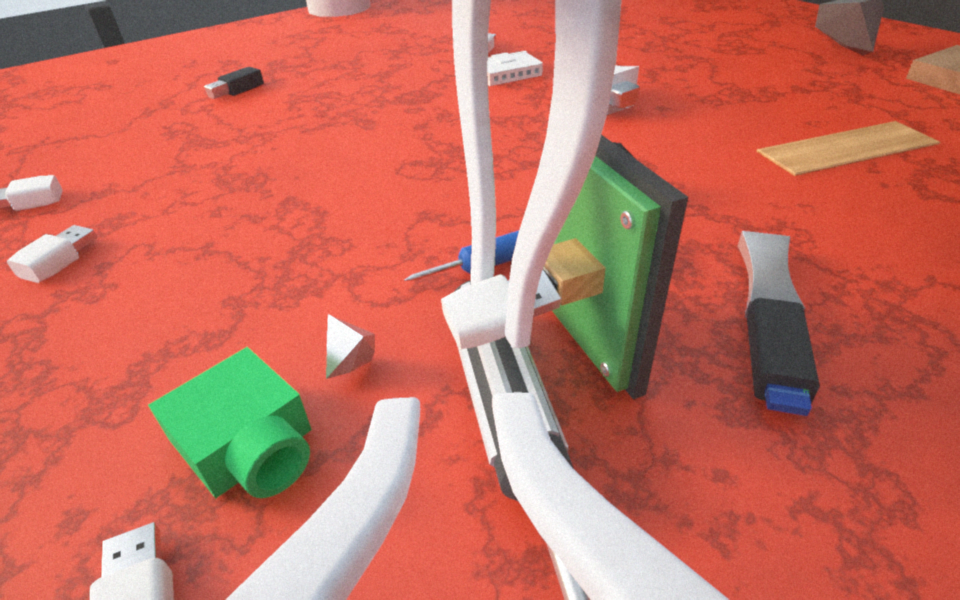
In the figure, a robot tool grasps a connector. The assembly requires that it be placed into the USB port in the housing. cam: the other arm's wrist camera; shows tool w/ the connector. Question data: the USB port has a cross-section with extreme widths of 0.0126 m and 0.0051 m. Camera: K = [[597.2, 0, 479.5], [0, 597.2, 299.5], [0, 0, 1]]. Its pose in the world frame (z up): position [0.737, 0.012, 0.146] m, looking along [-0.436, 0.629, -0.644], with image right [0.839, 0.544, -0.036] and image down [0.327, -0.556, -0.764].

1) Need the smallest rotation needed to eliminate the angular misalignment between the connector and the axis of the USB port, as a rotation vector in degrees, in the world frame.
[-5, 3, 2]
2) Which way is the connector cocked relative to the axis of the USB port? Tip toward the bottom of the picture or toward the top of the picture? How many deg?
3° up
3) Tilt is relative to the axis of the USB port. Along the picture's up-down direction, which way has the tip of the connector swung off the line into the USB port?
Upward
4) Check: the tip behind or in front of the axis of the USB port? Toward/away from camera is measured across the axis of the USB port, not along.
In front
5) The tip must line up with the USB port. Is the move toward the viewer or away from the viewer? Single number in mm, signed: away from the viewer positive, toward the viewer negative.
3.0
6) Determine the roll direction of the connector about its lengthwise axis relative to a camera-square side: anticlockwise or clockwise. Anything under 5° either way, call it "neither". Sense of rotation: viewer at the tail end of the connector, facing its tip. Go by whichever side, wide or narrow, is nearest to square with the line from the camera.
Anticlockwise
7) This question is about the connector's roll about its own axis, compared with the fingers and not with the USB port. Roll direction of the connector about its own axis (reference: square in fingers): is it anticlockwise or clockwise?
Clockwise
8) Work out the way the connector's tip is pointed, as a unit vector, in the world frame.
[0.58, 0.81, 0.10]
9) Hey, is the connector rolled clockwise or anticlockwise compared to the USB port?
Clockwise
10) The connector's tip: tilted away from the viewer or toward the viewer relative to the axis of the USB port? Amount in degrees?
5° toward
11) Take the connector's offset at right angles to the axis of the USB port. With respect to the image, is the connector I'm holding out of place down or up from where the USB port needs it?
down
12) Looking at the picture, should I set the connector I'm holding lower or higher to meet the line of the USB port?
higher
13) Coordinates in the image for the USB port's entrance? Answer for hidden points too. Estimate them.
(547, 277)
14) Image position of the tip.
(551, 287)
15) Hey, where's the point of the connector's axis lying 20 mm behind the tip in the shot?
(487, 311)
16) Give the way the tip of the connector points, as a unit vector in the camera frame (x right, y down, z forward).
[0.92, -0.33, 0.19]
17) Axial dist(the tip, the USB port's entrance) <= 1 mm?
Yes
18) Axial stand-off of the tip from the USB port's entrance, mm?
0.9 mm
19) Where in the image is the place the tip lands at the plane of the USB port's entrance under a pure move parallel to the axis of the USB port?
(554, 286)
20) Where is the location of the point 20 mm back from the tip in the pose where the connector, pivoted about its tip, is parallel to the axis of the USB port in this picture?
(487, 307)
